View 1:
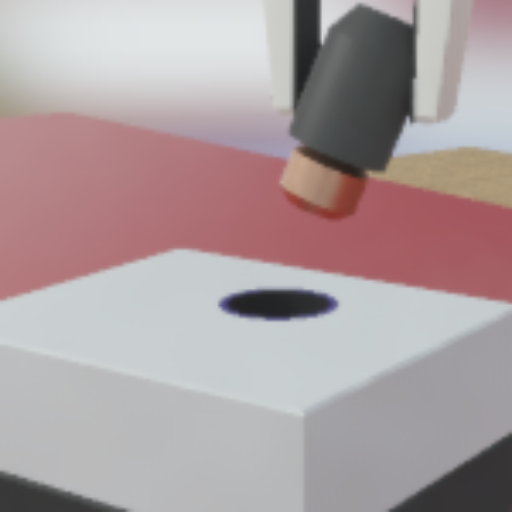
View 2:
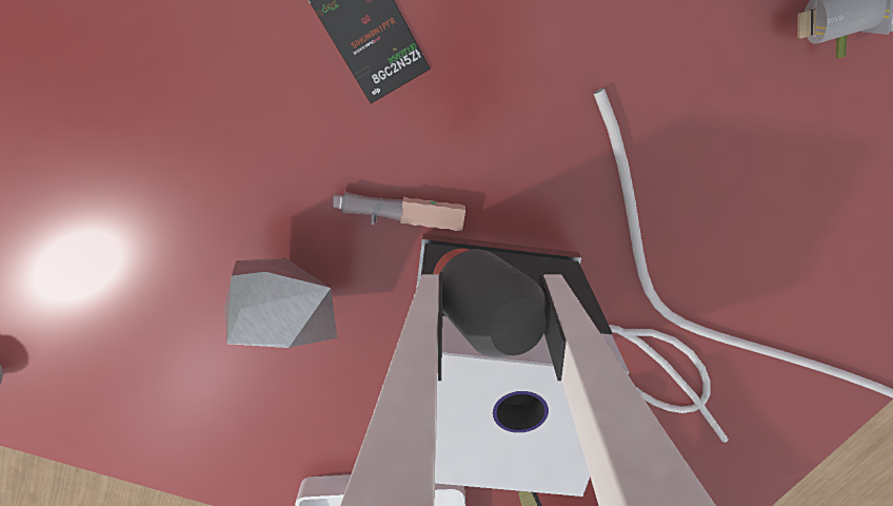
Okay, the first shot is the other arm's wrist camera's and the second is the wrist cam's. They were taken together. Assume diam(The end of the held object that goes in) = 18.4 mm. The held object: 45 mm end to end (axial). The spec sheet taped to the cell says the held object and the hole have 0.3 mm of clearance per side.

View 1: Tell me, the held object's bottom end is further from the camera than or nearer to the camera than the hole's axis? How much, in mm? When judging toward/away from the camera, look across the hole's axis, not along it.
Further, 69.0 mm
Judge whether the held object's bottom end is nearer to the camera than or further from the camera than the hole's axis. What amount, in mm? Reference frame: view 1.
Further, 69.0 mm
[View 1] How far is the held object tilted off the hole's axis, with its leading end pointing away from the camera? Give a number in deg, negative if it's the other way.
-1
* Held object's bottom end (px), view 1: (312, 209)
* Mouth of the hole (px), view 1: (278, 303)
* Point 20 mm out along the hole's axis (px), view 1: (278, 194)
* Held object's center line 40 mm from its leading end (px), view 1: (381, 40)
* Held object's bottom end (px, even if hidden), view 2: (456, 273)
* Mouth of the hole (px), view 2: (520, 412)
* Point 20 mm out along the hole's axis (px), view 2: (527, 453)
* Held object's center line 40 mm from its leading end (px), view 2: (509, 319)
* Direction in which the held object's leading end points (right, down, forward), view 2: [-0.32, -0.26, 0.91]
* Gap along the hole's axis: 3.4 mm
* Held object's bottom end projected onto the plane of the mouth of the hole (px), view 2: (456, 268)
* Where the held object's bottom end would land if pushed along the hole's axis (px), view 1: (312, 223)
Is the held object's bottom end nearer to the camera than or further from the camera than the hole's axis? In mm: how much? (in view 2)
Nearer, 67.3 mm
